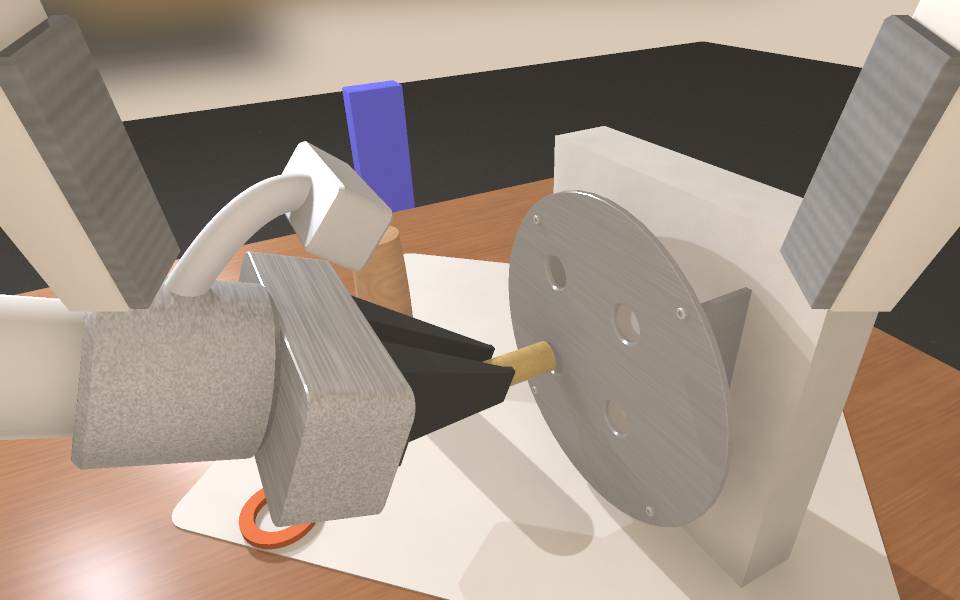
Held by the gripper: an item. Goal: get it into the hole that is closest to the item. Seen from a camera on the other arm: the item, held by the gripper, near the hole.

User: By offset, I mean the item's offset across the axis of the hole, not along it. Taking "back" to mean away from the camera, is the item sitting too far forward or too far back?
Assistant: too far forward

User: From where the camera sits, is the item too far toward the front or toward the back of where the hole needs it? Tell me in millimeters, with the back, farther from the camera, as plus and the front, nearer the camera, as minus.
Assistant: -3 mm

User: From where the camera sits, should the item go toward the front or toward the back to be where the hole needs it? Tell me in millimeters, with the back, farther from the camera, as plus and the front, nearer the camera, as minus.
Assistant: +3 mm

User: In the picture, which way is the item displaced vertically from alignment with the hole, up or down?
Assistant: Up

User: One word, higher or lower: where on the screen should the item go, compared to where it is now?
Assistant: lower
